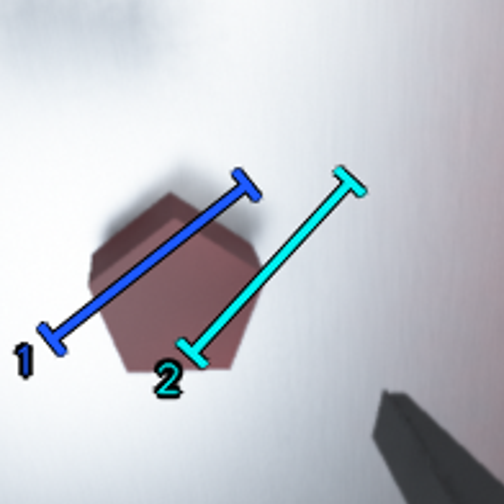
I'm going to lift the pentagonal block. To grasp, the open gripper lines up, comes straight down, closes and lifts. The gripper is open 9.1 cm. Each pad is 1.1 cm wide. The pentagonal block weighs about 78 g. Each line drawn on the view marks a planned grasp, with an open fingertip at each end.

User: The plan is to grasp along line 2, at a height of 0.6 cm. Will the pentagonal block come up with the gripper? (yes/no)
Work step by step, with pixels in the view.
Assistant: Open fingertips: (192, 353) and (350, 181)
Way in: clear.
The fingers overlap it by 2.6 cm from their tips.
They only catch its edge, so the first finger pushes it aside.
Answer: no
